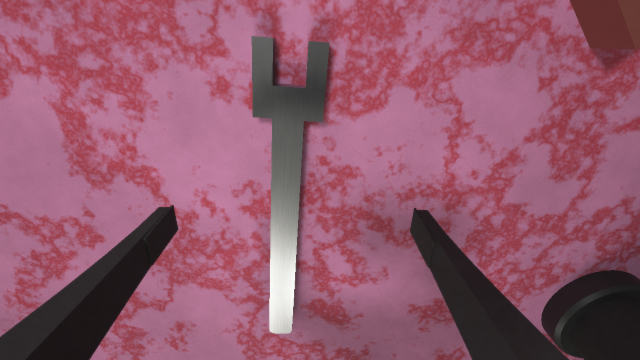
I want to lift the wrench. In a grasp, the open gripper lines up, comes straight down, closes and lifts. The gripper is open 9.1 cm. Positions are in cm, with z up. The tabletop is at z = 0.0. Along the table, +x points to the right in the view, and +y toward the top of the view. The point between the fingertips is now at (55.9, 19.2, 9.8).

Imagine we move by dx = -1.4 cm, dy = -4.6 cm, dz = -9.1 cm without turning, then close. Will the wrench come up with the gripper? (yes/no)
yes

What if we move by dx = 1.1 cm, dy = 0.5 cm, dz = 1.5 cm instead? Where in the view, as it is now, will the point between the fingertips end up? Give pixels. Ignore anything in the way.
(326, 230)

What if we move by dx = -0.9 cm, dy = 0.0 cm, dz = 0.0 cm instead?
(272, 218)

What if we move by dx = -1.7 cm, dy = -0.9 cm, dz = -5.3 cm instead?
(270, 181)
